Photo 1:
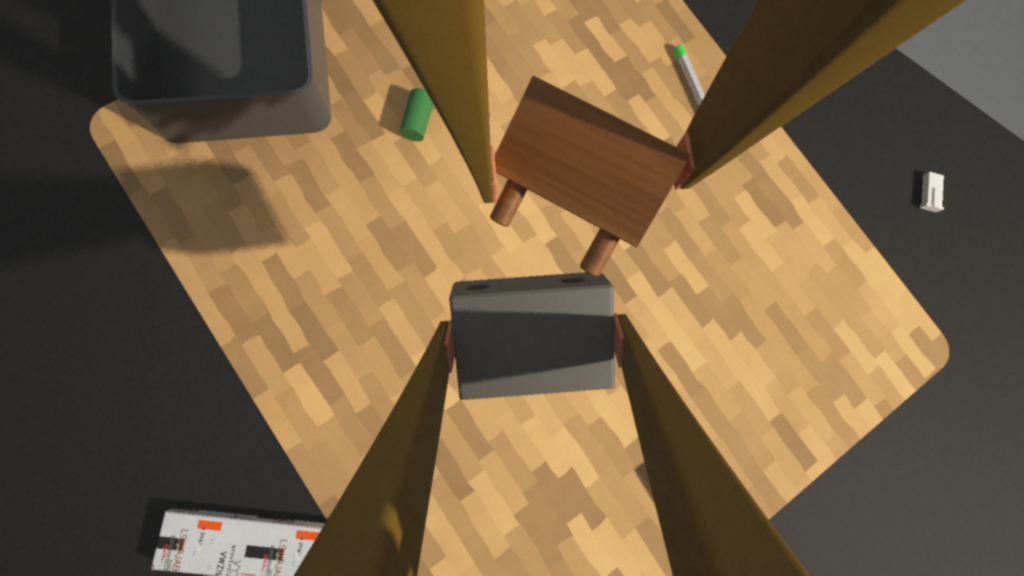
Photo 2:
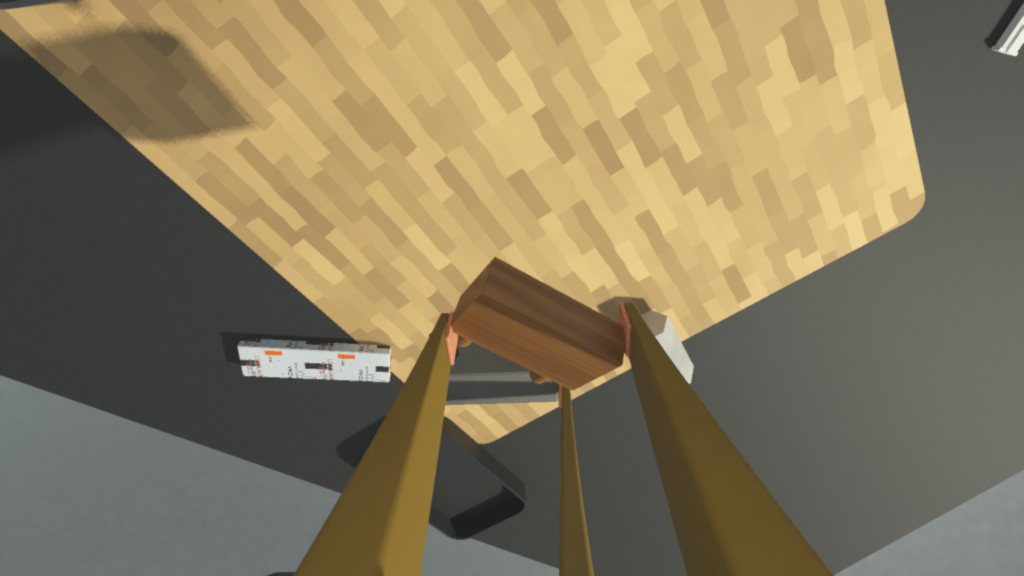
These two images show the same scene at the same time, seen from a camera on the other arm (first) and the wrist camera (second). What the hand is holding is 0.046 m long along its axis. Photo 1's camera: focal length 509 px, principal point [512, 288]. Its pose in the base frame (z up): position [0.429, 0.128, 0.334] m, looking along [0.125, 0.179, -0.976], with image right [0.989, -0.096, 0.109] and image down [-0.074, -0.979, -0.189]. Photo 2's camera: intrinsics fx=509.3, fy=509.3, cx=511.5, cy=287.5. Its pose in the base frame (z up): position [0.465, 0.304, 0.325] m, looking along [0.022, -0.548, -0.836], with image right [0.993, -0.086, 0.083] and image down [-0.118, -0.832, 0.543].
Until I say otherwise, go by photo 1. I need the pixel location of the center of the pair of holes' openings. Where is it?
[525, 283]
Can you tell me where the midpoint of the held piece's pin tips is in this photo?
[543, 246]
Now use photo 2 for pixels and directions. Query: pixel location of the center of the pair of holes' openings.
[488, 351]
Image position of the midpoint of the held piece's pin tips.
[499, 357]
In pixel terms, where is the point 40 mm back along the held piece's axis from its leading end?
[550, 318]
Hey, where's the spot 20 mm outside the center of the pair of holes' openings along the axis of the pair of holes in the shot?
[482, 330]
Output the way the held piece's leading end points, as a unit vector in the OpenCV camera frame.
[-0.45, 0.43, 0.78]
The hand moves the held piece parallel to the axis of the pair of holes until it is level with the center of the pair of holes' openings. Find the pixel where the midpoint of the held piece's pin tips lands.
[502, 370]
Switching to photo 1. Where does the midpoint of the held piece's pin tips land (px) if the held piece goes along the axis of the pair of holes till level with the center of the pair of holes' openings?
[545, 288]
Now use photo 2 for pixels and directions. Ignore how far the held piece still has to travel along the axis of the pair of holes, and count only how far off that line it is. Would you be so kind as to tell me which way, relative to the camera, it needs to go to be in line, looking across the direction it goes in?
Away from the camera
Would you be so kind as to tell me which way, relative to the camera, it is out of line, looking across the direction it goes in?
Toward the camera
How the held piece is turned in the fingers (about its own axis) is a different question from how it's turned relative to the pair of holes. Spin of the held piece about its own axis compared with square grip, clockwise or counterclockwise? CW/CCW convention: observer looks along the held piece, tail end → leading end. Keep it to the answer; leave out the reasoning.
Clockwise
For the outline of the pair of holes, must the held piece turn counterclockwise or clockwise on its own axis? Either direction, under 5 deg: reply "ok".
Counterclockwise
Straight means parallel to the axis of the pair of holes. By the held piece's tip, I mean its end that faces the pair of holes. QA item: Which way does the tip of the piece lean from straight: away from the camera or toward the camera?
The tip leans 10° away from the camera.
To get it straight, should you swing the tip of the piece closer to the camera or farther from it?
closer
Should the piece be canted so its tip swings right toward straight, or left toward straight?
Right
